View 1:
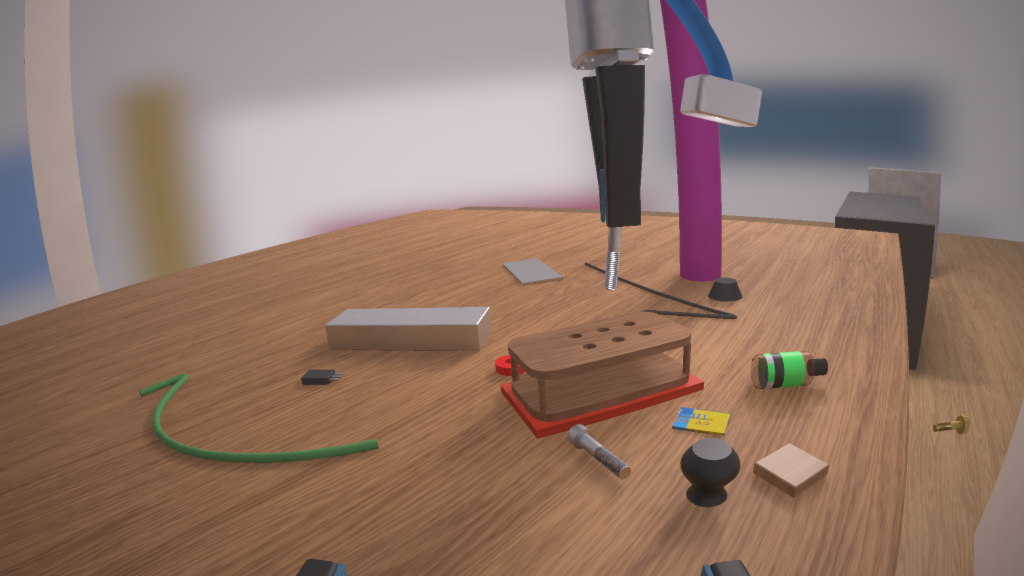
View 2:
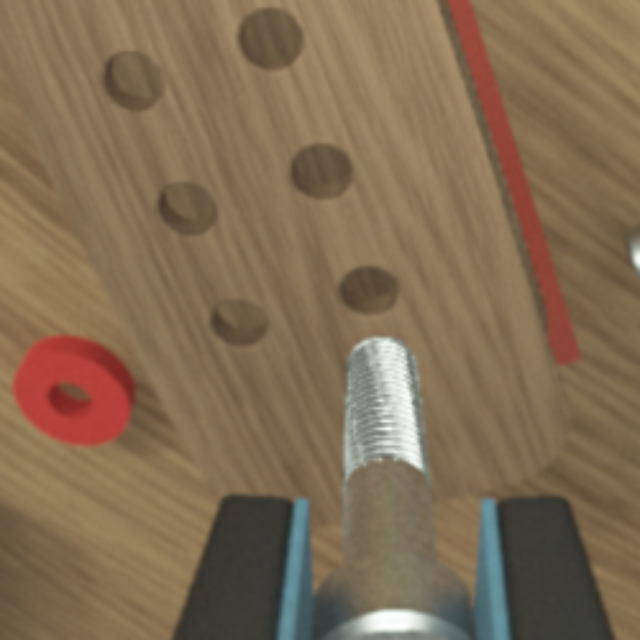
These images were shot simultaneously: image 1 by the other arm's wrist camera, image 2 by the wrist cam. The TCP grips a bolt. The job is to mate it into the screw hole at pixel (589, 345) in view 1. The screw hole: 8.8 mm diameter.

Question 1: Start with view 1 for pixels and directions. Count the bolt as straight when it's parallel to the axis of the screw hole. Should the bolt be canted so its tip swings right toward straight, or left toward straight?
Right

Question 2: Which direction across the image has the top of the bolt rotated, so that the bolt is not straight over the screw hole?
Right

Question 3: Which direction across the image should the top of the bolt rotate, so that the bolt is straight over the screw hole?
Left

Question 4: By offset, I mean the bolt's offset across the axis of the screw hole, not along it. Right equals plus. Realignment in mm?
-14 mm

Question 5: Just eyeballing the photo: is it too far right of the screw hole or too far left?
It's too far right.

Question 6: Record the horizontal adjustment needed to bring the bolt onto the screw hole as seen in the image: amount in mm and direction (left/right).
14 mm left
